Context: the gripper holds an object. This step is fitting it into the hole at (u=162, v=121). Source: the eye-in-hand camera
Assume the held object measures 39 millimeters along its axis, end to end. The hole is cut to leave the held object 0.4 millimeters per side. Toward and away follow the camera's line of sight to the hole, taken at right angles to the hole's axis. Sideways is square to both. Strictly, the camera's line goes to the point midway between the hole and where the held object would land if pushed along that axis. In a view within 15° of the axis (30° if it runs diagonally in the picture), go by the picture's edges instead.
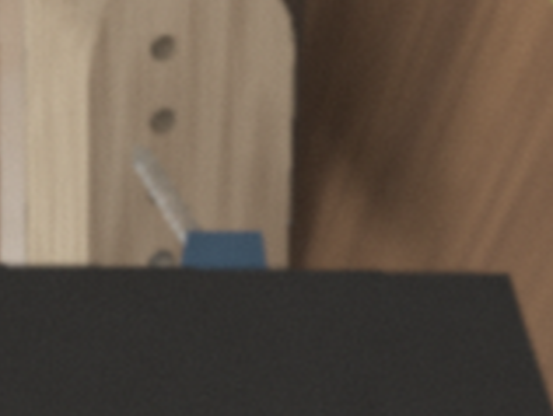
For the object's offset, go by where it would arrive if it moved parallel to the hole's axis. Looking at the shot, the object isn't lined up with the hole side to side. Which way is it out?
Left
